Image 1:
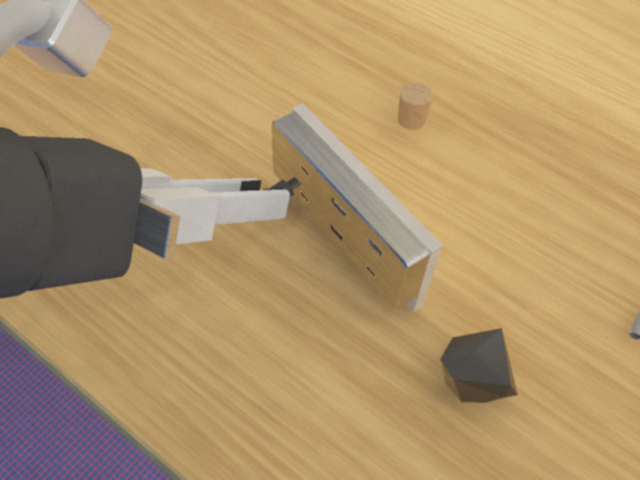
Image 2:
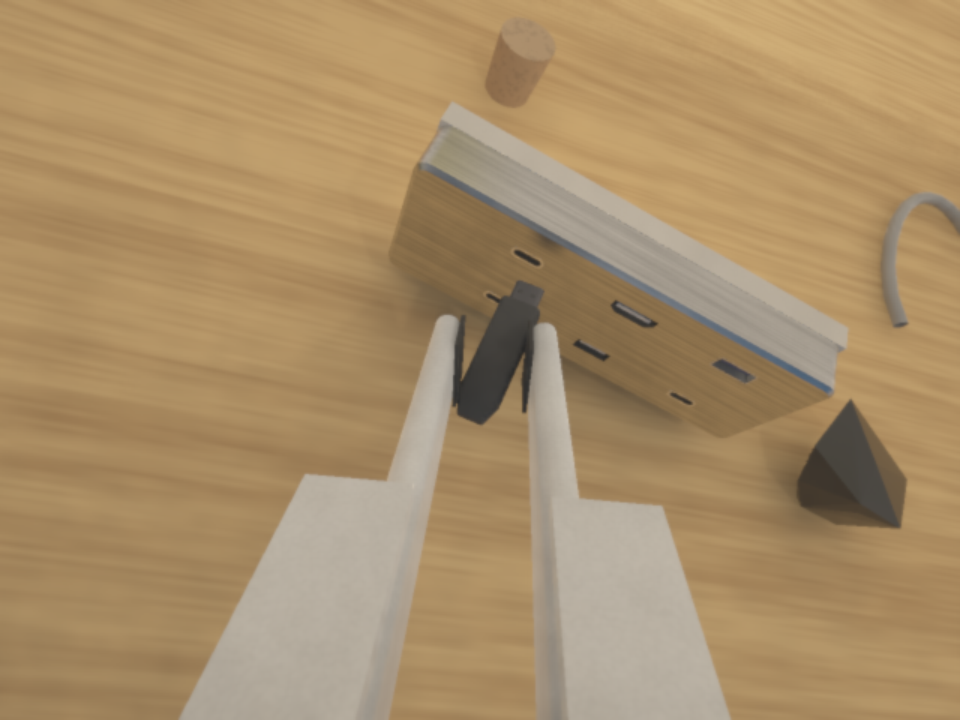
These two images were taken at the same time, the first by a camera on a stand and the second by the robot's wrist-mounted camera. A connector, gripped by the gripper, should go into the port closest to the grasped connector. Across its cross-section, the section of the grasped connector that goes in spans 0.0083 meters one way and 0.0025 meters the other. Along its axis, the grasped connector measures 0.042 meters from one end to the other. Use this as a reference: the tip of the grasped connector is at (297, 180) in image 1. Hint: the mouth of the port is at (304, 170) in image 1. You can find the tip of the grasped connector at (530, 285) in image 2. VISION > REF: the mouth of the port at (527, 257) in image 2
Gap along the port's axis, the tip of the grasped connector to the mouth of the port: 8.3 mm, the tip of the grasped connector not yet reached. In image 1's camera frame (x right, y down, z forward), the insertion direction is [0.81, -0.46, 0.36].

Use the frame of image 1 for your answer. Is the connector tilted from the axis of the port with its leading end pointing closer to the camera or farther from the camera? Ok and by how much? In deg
8° closer
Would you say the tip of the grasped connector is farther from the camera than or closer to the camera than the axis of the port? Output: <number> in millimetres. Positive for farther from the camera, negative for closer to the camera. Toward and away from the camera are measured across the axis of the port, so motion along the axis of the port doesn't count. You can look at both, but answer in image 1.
-2.5
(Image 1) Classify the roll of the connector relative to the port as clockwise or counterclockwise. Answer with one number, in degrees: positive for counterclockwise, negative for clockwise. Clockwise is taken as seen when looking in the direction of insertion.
15
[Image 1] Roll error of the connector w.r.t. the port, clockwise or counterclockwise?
Counterclockwise
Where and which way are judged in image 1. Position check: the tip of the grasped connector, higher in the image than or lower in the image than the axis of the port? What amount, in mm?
3.3 mm lower
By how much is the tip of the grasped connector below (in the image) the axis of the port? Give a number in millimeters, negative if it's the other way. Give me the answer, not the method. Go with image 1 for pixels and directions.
3.3
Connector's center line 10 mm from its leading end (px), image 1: (284, 189)
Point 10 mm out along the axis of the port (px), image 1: (291, 177)
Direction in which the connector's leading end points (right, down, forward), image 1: [0.80, -0.56, 0.21]
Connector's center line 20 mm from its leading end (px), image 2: (502, 347)
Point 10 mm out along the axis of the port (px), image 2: (515, 283)
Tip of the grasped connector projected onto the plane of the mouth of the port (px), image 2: (540, 264)
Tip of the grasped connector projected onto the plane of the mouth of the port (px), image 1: (308, 174)
